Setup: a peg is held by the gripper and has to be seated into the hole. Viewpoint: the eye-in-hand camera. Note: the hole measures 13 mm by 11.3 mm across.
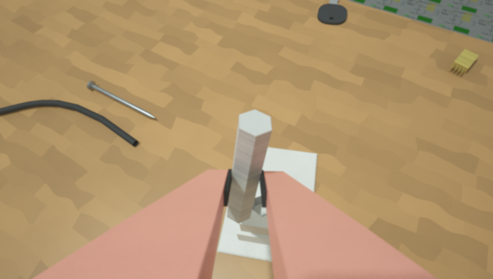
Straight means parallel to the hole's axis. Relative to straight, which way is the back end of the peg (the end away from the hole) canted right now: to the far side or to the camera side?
Far side
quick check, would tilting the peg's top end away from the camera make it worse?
yes
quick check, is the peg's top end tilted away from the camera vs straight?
yes
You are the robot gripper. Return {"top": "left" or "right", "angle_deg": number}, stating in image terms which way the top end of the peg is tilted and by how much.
{"top": "right", "angle_deg": 11}
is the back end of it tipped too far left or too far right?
right
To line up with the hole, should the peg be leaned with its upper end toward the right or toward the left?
Its upper end should be leaned toward the left.
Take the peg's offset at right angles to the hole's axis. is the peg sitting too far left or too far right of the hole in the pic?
too far left
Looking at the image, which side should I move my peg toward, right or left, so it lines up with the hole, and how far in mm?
Right, 13.0 mm
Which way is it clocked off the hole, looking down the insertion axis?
Counterclockwise
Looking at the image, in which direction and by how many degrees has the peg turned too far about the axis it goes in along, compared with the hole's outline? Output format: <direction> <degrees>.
counterclockwise 11
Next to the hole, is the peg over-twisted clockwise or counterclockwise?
counterclockwise
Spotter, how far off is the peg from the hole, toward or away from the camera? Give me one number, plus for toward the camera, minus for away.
+7.3 mm
